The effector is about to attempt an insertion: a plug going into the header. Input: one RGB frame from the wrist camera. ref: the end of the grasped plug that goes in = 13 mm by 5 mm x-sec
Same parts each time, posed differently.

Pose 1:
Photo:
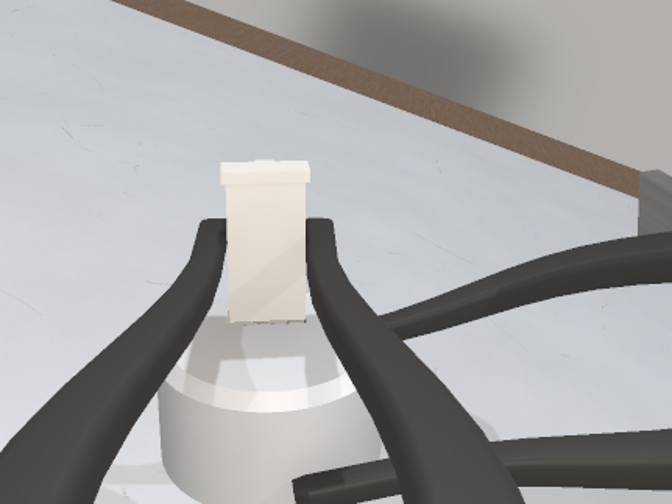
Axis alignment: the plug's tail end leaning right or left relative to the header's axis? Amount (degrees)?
0°

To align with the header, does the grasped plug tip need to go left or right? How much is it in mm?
Left, 0.1 mm

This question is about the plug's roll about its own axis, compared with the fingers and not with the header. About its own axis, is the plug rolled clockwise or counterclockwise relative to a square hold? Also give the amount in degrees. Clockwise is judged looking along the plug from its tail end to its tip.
Counterclockwise, 4°

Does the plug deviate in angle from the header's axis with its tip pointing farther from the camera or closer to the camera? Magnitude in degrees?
0°

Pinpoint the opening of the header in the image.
x=266, y=316

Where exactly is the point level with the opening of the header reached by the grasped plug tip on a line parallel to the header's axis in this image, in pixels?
x=267, y=316

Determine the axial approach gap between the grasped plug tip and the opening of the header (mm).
0.2 mm

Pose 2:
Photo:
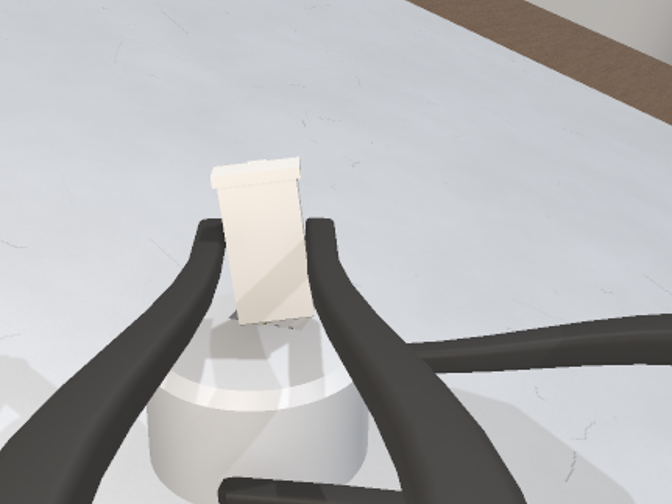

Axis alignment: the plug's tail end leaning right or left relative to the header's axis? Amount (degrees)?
Left, 7°

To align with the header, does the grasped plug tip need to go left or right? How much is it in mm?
Left, 1.3 mm

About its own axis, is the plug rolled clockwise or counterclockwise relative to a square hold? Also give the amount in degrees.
Clockwise, 1°

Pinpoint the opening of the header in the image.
x=270, y=317

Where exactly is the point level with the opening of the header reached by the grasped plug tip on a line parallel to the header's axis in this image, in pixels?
x=277, y=319

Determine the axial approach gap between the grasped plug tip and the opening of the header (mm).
0.9 mm

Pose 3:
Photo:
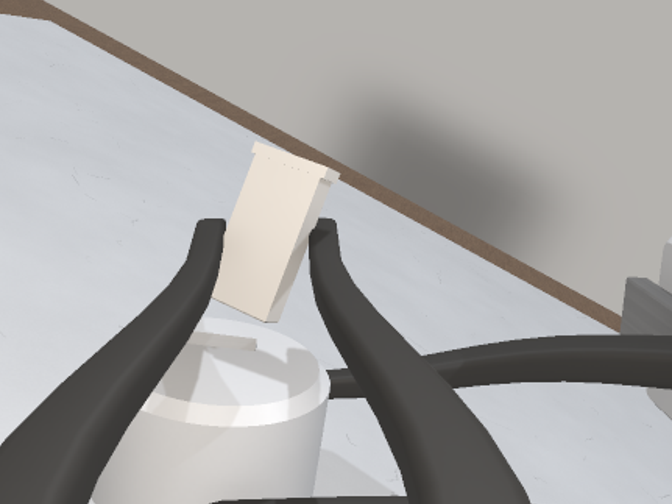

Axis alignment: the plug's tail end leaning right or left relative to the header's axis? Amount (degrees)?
Right, 13°

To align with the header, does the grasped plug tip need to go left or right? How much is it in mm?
Left, 3.1 mm

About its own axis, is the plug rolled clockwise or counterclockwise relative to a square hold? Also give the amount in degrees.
Clockwise, 27°

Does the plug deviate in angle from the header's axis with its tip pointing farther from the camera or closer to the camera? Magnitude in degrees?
Closer, 11°

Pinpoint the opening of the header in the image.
x=216, y=340

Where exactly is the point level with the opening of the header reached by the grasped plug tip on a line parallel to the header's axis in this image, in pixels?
x=234, y=343

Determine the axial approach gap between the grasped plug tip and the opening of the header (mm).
6.3 mm

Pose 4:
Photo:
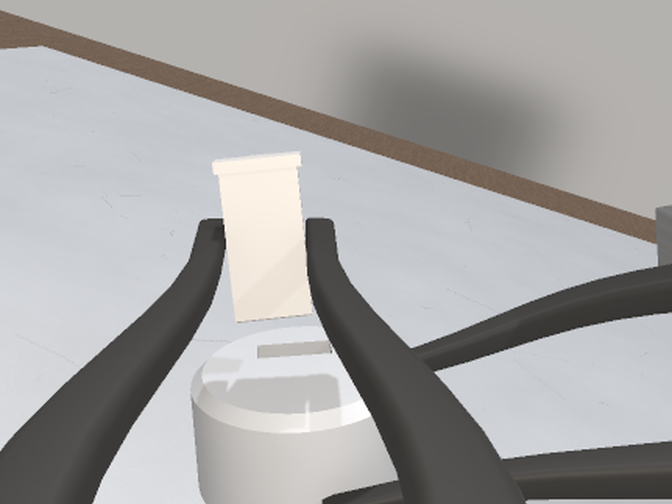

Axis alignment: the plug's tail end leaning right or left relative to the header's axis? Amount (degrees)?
Left, 3°

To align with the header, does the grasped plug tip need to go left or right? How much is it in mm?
Right, 3.2 mm

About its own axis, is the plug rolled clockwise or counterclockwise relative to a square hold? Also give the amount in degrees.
Clockwise, 1°

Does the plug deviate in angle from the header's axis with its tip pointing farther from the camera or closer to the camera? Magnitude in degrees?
Closer, 7°

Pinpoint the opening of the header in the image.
x=294, y=349

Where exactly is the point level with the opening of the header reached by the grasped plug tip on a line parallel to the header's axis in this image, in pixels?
x=278, y=372

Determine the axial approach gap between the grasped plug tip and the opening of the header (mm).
10.6 mm

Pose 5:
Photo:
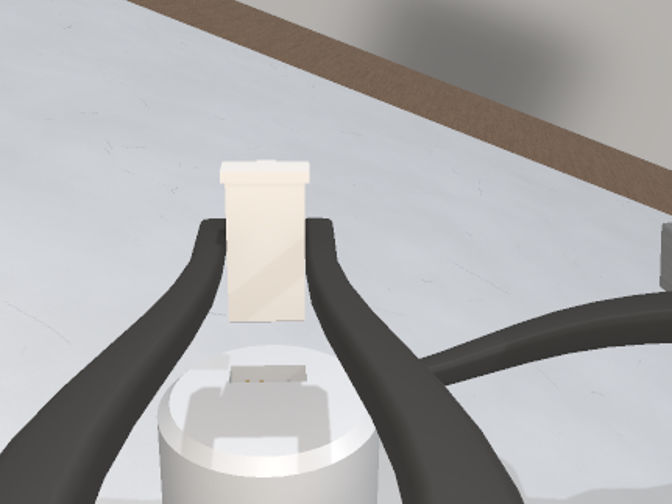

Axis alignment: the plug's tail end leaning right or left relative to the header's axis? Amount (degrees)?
0°

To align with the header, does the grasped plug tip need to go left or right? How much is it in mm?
0.0 mm

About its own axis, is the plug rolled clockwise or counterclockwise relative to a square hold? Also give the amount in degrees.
0°

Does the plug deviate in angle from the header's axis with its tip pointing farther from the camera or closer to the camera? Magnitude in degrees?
0°

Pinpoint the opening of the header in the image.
x=268, y=373

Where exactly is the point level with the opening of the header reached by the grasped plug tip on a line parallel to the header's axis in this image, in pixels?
x=268, y=373

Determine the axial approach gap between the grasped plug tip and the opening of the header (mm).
11.6 mm

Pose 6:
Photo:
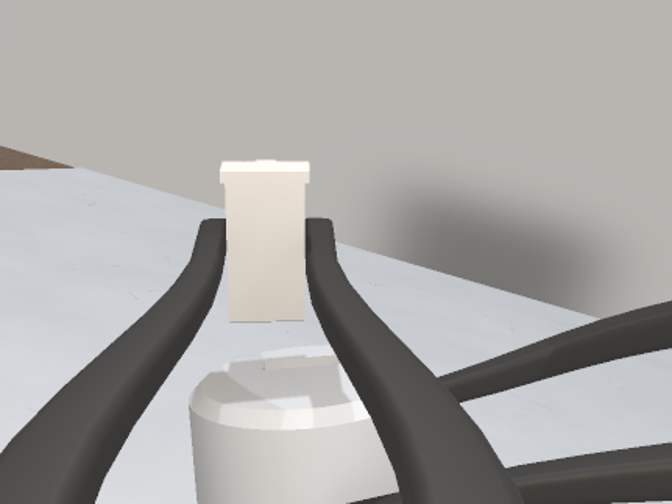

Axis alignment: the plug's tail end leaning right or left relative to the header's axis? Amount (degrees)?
Right, 4°

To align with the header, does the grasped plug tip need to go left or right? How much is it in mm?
Right, 5.6 mm

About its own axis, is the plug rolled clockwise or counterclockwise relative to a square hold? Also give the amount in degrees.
0°

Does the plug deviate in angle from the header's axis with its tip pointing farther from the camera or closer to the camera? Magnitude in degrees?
Farther, 15°

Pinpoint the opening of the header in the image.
x=303, y=362

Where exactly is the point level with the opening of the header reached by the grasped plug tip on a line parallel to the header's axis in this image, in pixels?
x=270, y=356

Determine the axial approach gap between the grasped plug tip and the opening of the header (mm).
7.3 mm

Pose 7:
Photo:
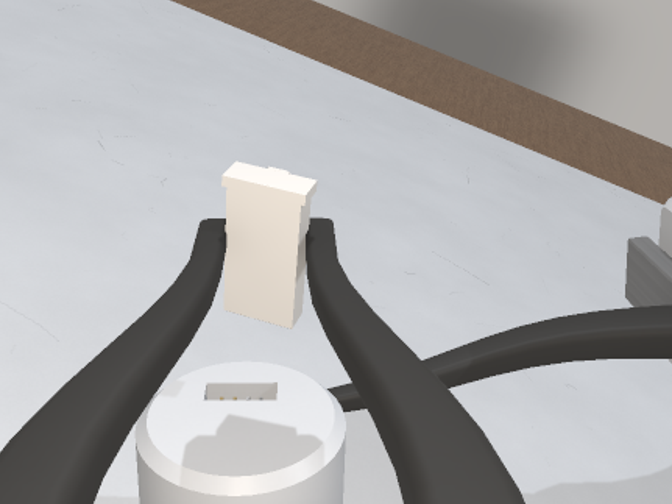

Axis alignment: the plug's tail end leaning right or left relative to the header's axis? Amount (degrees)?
Right, 2°

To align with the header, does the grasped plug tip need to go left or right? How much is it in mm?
Left, 4.1 mm

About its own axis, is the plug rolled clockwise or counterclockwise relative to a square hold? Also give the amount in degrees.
Clockwise, 21°

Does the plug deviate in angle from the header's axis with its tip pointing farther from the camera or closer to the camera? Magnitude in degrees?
Farther, 8°

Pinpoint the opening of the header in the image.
x=241, y=391

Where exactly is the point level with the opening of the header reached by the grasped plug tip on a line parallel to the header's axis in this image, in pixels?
x=263, y=402

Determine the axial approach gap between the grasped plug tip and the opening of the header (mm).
18.9 mm
